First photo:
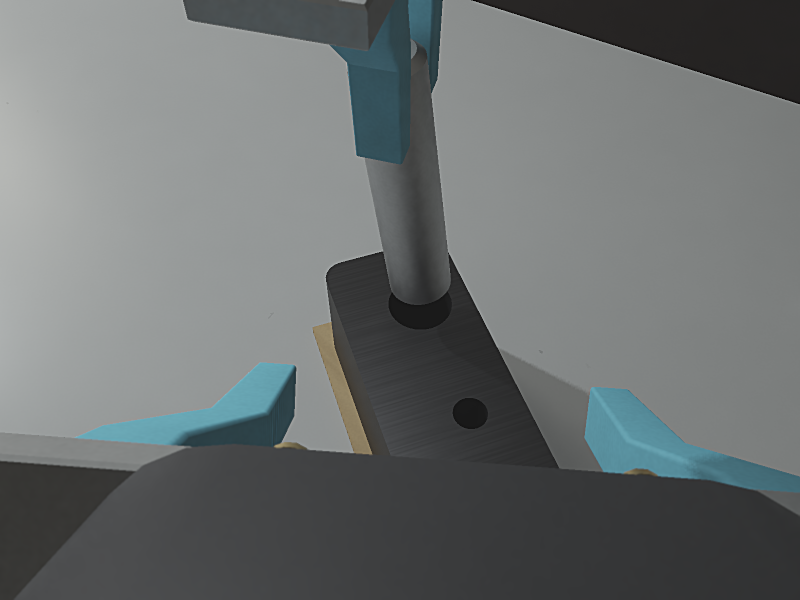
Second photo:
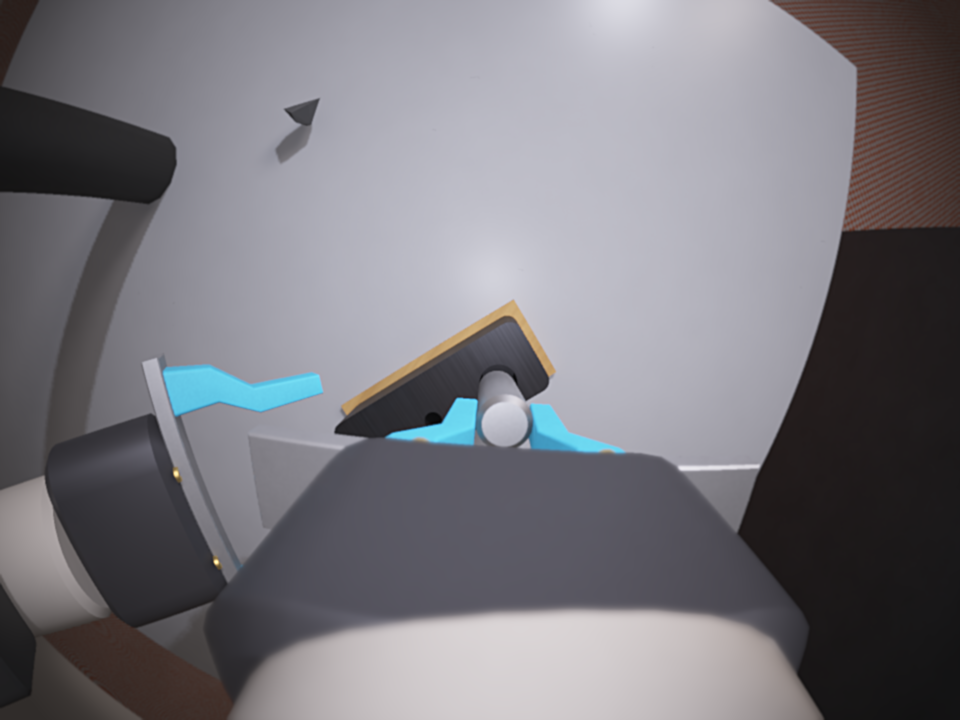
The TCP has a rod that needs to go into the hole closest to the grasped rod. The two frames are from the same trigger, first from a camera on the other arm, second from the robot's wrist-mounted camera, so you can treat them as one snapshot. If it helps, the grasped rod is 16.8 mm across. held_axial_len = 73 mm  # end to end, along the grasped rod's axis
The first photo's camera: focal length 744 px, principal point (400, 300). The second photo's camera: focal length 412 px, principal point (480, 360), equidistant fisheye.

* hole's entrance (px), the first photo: (420, 303)
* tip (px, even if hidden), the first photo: (421, 285)
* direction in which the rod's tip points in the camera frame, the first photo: [0.12, 0.64, 0.76]
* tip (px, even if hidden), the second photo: (497, 388)
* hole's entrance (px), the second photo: (498, 383)
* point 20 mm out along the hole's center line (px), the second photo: (499, 394)
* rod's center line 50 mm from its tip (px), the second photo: (501, 409)
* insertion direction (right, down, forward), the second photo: [0.03, -0.20, 0.98]
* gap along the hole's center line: 9.3 mm
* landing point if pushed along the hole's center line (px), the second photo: (496, 383)
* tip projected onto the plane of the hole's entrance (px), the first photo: (420, 306)
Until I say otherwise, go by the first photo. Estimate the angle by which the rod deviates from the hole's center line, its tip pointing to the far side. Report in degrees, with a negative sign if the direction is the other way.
-2.4
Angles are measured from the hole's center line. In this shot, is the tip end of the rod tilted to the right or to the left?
It's tilted to the right.
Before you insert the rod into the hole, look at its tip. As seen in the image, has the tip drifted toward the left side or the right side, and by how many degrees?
The right side, 7.1 degrees
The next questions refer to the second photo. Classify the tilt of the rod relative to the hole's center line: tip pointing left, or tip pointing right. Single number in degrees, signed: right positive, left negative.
-1.2
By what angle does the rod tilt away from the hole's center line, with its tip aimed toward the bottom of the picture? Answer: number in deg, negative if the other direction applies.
+7.4
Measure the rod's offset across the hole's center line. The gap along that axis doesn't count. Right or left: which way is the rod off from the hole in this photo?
It's off to the left.
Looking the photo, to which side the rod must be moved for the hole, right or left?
Right
